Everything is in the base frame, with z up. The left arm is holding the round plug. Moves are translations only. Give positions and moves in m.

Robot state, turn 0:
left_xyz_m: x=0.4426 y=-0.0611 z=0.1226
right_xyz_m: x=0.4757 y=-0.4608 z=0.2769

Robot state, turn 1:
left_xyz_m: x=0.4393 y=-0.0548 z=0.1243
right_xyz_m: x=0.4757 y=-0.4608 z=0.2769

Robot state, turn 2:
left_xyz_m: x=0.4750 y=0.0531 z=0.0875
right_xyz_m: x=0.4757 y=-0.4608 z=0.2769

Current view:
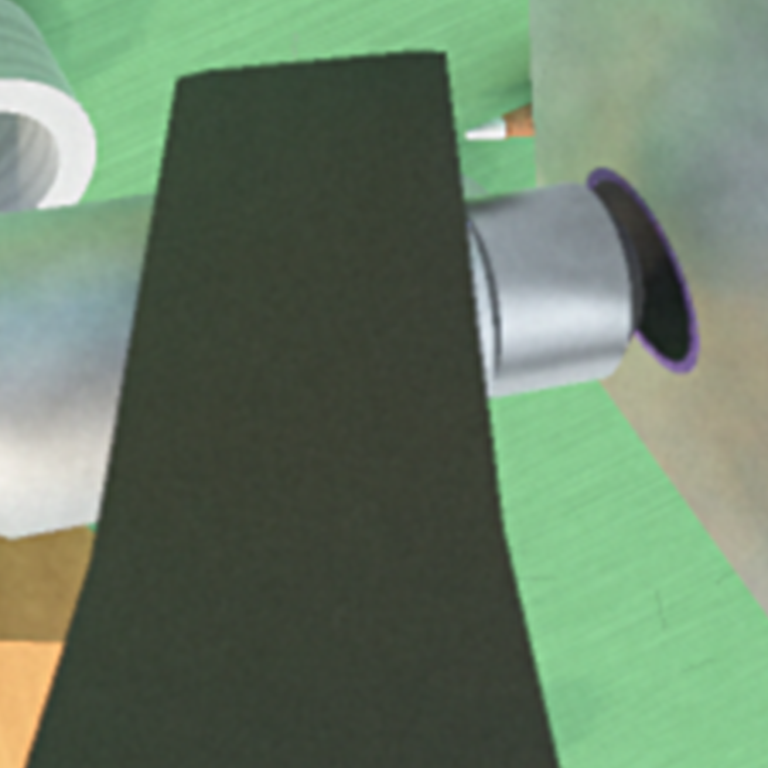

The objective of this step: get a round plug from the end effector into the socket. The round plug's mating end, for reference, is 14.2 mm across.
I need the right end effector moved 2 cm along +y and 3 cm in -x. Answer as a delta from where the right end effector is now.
x=-0.0300 y=0.0200 z=0.0000
